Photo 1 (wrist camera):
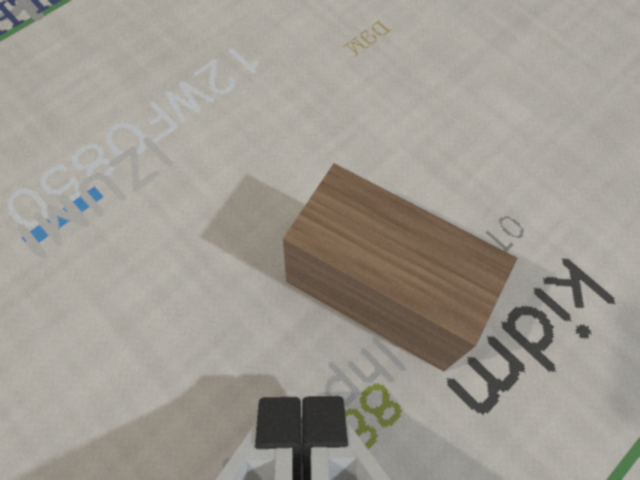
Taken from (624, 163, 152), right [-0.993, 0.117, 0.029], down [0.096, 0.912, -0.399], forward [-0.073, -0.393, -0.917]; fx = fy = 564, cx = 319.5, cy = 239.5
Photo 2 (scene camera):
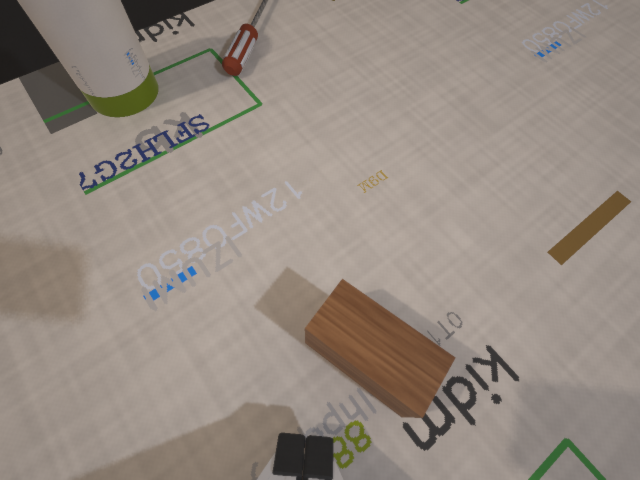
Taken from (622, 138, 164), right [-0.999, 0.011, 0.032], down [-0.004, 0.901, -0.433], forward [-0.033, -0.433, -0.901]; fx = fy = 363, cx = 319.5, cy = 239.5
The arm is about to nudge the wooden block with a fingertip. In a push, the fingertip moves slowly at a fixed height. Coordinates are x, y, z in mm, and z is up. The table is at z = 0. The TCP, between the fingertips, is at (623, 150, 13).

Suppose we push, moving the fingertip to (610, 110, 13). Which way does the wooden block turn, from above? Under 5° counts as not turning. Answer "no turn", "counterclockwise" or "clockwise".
clockwise

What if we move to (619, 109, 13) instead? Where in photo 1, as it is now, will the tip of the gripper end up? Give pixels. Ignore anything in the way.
(301, 262)

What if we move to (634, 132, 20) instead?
(246, 348)
